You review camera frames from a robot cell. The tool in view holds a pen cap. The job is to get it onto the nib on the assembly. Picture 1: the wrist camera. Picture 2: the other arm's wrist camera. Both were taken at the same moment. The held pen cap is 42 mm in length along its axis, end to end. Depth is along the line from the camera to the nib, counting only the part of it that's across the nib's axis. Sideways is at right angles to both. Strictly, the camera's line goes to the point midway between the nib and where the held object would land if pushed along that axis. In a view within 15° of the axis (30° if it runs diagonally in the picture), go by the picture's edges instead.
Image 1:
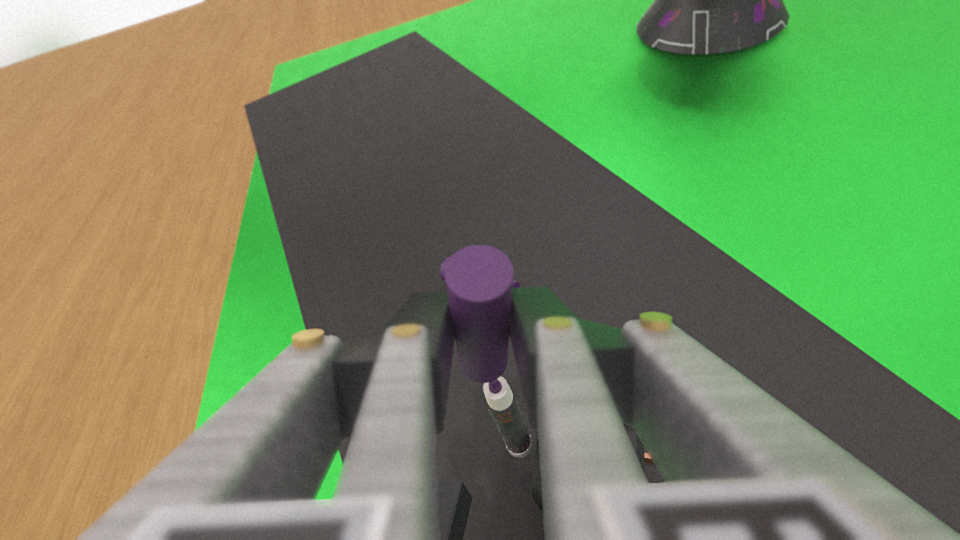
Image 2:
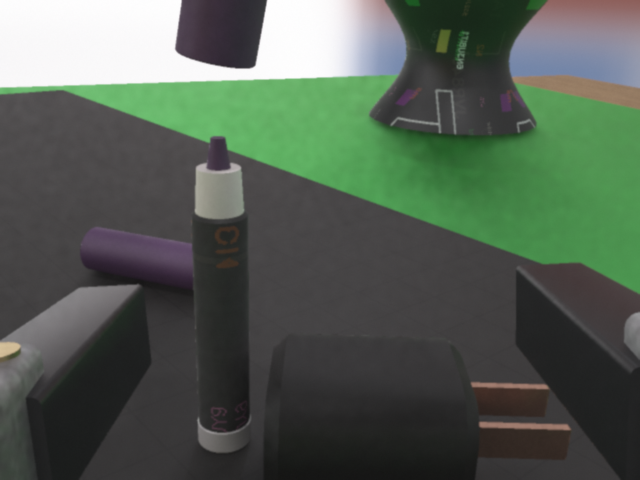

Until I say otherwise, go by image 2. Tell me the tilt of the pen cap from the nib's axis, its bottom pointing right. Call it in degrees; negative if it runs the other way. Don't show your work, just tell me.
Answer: -10

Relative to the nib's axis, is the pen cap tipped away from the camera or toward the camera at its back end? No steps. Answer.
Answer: toward
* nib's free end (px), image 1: (492, 379)
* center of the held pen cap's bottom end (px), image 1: (483, 359)
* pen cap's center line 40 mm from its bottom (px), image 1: (479, 276)
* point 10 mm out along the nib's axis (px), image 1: (485, 364)
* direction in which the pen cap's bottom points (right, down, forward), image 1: [0.03, 0.58, 0.81]
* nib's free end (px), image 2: (217, 137)
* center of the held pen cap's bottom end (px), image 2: (215, 58)
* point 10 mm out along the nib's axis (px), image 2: (216, 77)
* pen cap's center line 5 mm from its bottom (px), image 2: (220, 27)
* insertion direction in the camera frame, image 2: [-0.03, 0.94, 0.35]
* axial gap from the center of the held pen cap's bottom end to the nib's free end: 12.9 mm
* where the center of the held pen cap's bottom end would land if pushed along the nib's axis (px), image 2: (217, 137)
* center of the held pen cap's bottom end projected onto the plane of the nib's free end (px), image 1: (492, 380)

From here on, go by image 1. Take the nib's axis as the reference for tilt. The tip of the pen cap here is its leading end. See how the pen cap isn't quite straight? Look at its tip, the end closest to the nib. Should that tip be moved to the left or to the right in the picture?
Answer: Right

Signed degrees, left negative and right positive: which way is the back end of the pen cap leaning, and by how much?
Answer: +8°

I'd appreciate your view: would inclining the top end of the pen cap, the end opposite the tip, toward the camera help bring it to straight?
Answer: No

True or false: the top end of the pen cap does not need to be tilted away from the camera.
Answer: False
